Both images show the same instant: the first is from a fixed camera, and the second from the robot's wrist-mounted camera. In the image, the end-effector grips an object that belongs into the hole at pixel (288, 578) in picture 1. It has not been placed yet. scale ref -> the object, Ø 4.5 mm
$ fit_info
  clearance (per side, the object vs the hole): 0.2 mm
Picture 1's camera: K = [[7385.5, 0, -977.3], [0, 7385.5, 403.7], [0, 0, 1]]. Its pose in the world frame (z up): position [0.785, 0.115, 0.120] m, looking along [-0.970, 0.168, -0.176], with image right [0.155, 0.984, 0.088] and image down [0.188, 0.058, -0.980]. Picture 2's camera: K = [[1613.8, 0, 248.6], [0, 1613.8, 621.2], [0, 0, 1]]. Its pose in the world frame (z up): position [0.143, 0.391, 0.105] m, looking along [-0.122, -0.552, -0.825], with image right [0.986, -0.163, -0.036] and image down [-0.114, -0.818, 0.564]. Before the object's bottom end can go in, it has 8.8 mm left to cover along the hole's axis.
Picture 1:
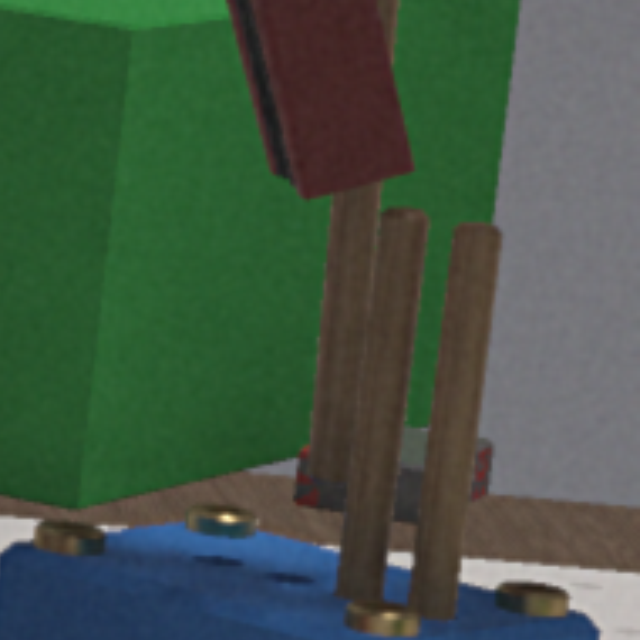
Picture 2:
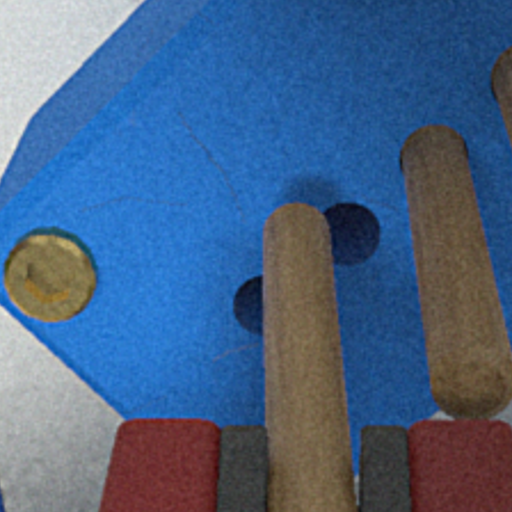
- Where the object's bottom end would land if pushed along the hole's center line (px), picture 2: [297, 186]
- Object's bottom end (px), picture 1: [330, 482]
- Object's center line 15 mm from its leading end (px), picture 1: [344, 325]

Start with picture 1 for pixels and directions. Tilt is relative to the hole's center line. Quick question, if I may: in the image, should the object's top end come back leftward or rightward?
It should come back 2° rightward.

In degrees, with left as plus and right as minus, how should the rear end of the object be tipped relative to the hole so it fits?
-2°
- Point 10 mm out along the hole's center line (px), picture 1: [300, 473]
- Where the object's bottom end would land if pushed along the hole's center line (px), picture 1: [319, 574]
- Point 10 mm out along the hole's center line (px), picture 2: [349, 289]
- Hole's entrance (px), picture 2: [347, 234]
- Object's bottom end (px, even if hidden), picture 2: [295, 231]
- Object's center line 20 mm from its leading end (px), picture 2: [304, 372]

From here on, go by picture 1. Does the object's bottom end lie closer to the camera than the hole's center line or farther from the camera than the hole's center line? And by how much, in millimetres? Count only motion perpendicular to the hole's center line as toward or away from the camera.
4.3 mm farther
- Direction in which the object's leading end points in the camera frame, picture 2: [0.00, -0.59, 0.80]
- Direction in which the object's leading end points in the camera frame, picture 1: [-0.05, 0.98, 0.21]

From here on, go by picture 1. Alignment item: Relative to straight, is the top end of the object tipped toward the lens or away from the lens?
The top end is tipped 2° toward the lens.

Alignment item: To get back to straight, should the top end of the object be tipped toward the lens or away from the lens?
The top end should be tipped 2° away from the lens.
